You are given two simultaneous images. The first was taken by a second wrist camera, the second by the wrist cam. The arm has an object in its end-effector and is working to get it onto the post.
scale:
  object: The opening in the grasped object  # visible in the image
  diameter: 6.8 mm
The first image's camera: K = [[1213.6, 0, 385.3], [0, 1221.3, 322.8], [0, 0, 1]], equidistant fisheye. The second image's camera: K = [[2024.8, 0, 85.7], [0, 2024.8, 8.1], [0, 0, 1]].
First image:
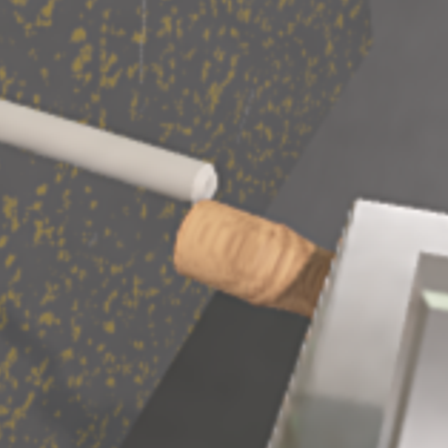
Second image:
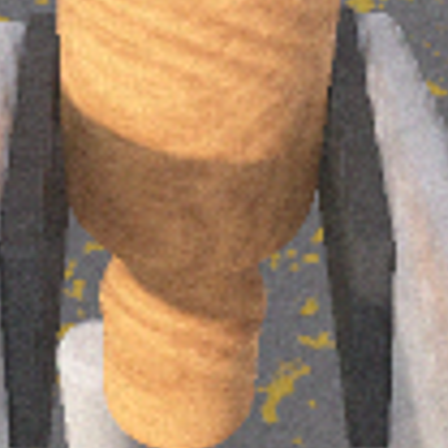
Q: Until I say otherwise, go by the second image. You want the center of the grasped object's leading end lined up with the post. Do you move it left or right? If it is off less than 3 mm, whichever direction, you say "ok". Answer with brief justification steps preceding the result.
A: Leading end at (178, 387), post at (97, 345)
Gap along the axis ≈ 0.4 mm
Pushed straight on, it lands at (178, 390)
Its miss has a component of 78.2 px right
Scale that way ≈ 12.5 px/mm
Offset = 78.2 / 12.5 = 6.3 mm
Final answer: left
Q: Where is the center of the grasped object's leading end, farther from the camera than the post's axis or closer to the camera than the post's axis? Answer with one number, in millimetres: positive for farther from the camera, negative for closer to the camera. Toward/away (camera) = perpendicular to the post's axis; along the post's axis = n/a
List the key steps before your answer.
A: The second image: leading end at (178, 387), post at (97, 345)
The first image: leading end at (193, 236), post at (210, 187)
Let g be the gap along the axis, d the offset away from the second image's camera, and s the offset to the right in the second image
s ≈ 6.3 mm
In the second image it looks -3.8 mm out along the axis: 0.53 g + 0.85 d - 0.03 s = -3.8
In the first image it looks -0.2 mm out along the axis: 0.9 g + 0.38 d + 0.19 s = -0.2
Solving: g = 0.3 mm, d = -4.5 mm
Final answer: -4.5
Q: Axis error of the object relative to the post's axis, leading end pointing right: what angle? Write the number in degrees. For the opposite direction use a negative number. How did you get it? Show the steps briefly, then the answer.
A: Leading end at (178, 387)
30 mm back along its center line: (190, 149)
If it were straight, that would be at (171, 158)
The difference has a component of 20.3 px right
At about 14.69 px/mm, that's 20.3 / 14.69 = 1.4 mm
Its tail end leans asin(1.4 / 30) = 3° that way, so its leading end points left
Final answer: -3
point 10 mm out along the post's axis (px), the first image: (269, 206)
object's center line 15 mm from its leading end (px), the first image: (283, 270)
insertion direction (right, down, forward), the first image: [-0.91, -0.32, 0.26]
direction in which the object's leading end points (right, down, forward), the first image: [-0.91, -0.35, 0.22]
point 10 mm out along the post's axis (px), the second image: (91, 276)
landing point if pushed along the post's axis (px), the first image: (190, 235)
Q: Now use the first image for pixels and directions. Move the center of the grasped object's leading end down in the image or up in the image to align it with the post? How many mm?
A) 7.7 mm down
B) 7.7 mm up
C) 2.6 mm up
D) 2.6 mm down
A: B
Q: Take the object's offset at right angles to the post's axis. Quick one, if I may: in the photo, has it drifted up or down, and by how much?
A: Down, 7.7 mm
